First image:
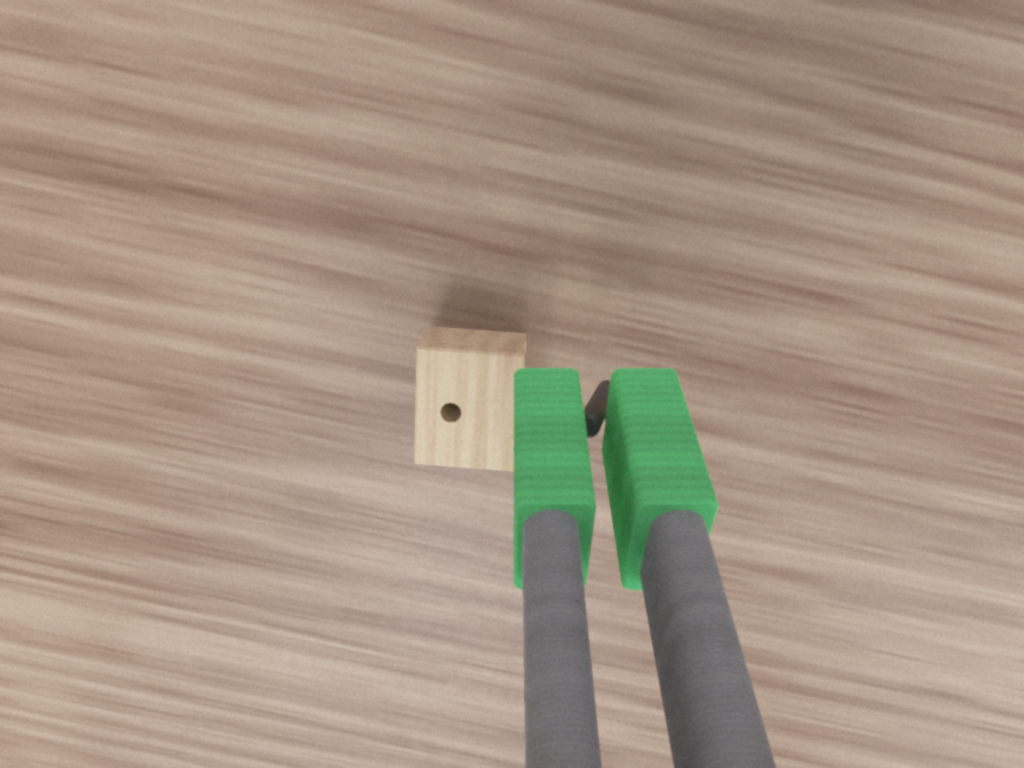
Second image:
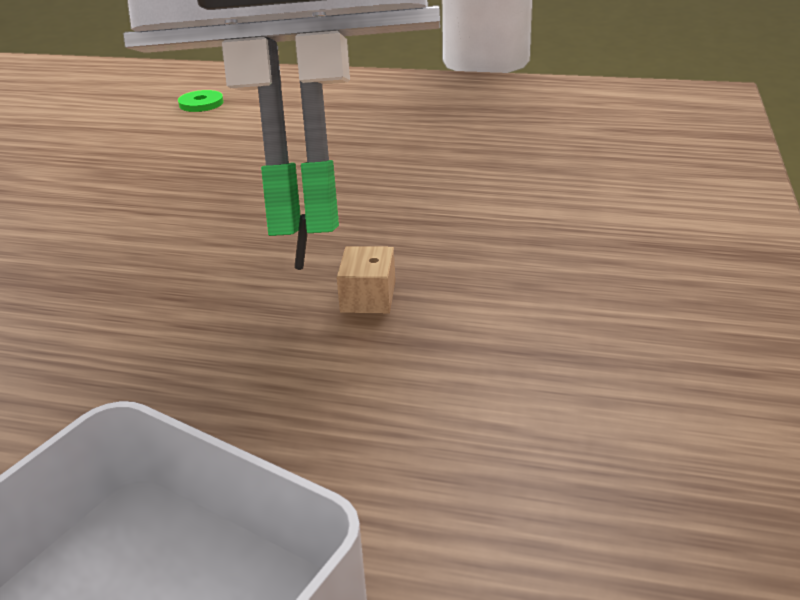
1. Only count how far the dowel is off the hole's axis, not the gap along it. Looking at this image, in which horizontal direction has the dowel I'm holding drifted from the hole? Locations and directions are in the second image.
To the left.
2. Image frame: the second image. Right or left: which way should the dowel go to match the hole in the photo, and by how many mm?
Right, 33 mm
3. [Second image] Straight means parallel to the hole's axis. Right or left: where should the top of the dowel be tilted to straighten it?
left
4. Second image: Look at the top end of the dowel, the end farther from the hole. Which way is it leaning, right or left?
Right
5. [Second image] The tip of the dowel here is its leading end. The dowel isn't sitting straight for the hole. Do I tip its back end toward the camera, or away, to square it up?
Away
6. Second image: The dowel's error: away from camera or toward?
Toward the camera.
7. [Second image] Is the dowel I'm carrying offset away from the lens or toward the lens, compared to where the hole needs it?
It's offset toward the lens.
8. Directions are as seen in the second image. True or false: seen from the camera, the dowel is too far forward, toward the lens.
True
